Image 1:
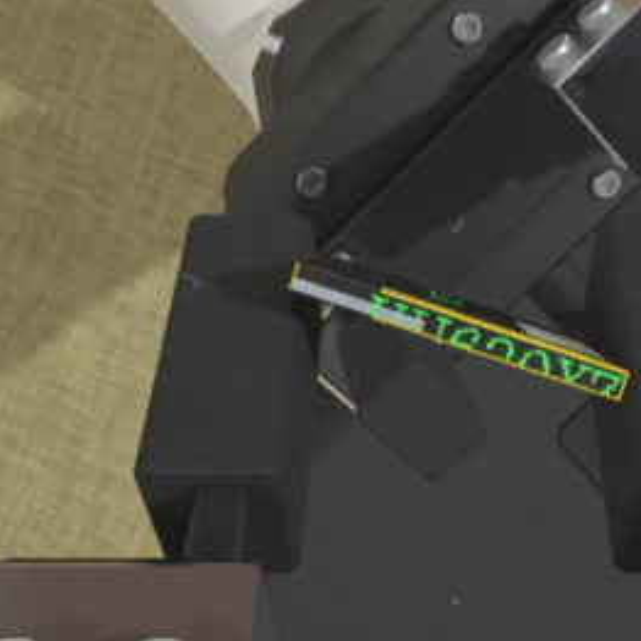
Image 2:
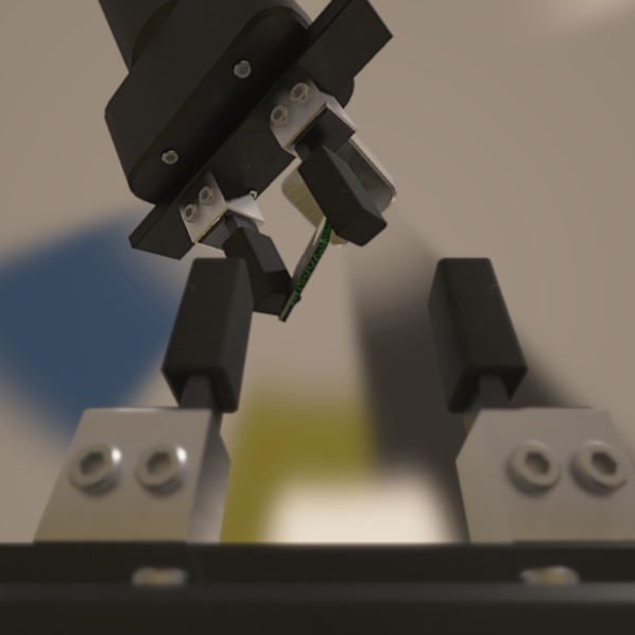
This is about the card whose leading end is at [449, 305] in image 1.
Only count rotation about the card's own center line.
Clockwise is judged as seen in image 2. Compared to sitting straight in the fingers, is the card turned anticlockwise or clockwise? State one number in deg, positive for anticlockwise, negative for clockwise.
19
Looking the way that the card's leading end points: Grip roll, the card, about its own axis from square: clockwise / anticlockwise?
Clockwise
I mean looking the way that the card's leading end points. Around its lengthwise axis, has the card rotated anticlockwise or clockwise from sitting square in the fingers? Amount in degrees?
19° clockwise
